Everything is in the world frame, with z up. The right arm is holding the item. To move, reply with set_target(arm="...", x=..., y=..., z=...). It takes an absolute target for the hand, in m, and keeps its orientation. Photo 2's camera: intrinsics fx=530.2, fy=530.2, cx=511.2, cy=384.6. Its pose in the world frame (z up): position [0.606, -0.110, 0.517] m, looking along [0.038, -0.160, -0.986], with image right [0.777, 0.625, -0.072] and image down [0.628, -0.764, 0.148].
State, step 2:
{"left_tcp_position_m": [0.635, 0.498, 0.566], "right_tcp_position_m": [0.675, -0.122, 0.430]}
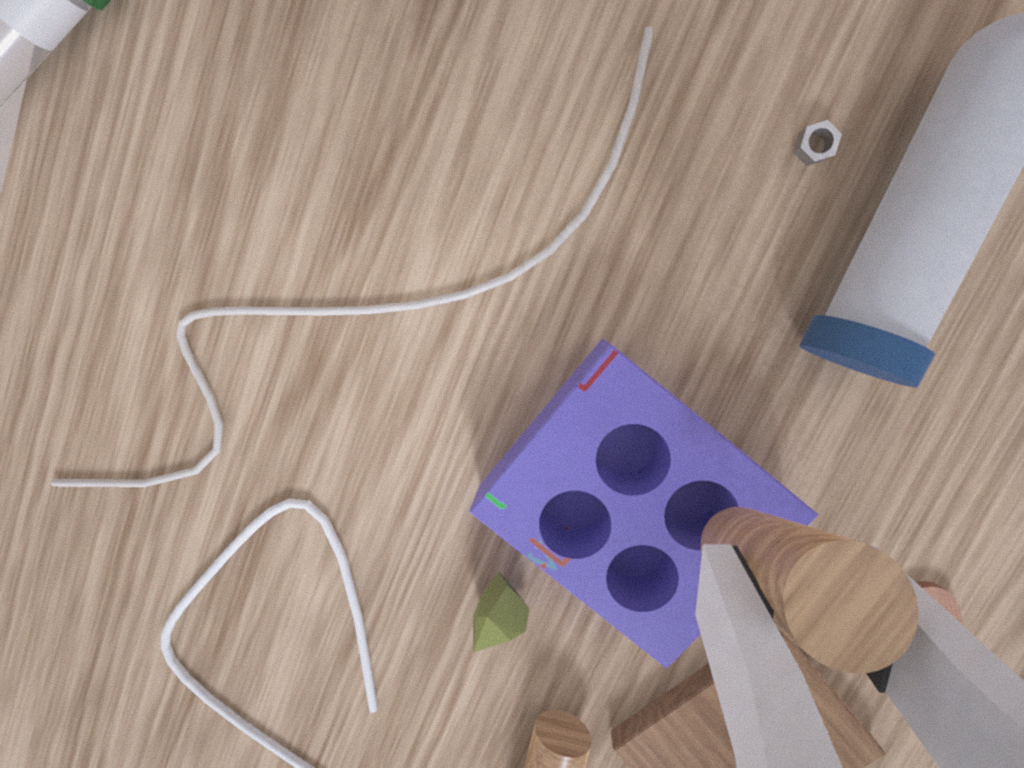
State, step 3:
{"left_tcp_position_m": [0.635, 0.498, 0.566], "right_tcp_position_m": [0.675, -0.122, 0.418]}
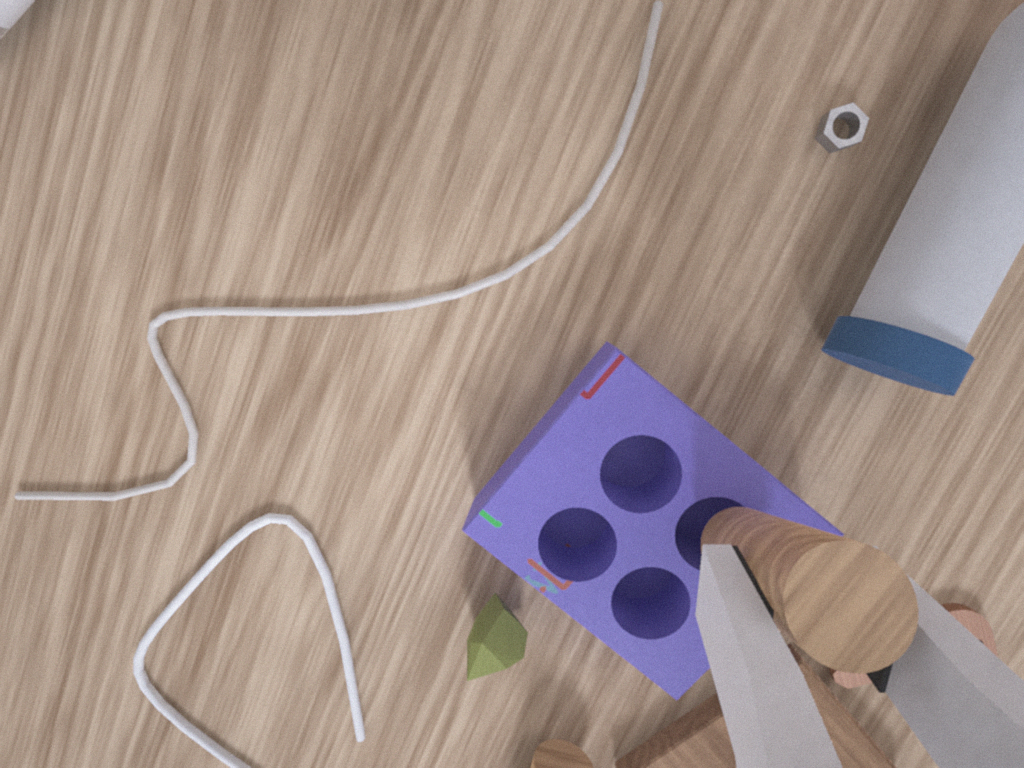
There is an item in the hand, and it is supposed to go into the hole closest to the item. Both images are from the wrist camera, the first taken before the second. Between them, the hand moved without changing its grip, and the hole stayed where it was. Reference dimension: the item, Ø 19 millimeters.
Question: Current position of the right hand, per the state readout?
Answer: [0.675, -0.122, 0.418]
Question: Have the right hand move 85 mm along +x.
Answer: set_target(arm="right", x=0.760, y=-0.122, z=0.418)
